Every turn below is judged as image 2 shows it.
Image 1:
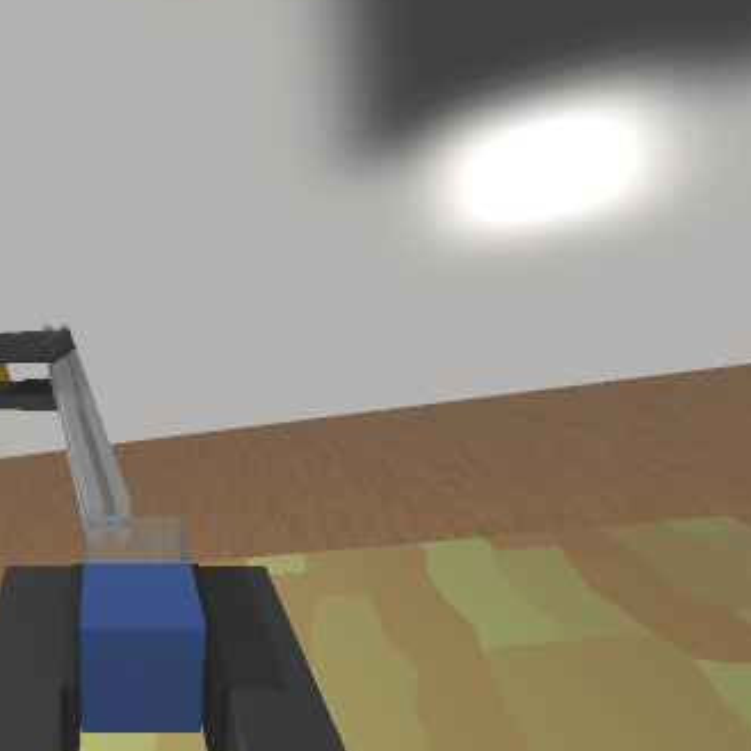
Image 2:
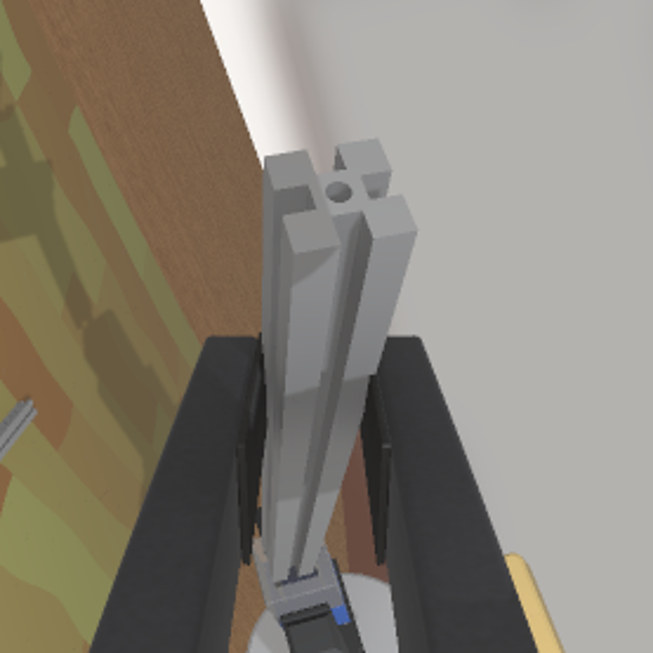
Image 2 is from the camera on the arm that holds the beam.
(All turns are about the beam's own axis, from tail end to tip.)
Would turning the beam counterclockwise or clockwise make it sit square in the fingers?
clockwise

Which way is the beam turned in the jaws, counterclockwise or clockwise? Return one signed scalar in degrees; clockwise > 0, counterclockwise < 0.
-15.4
